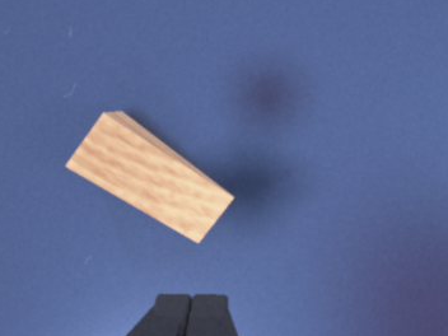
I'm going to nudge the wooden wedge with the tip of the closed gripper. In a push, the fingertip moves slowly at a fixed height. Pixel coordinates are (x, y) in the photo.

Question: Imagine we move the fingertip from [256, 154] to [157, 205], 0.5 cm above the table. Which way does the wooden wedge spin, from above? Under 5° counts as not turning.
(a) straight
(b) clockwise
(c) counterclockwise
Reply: b
